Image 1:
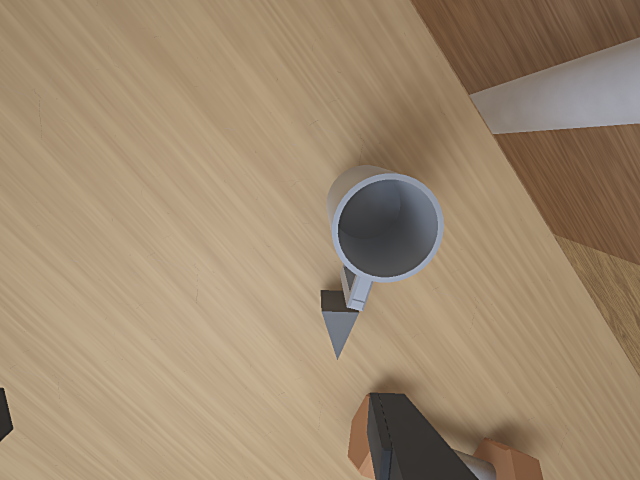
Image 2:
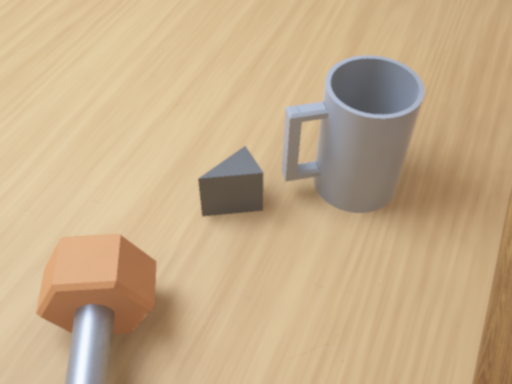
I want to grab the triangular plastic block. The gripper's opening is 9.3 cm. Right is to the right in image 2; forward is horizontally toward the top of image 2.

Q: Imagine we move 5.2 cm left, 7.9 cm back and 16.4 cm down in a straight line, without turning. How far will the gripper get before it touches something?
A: All the way
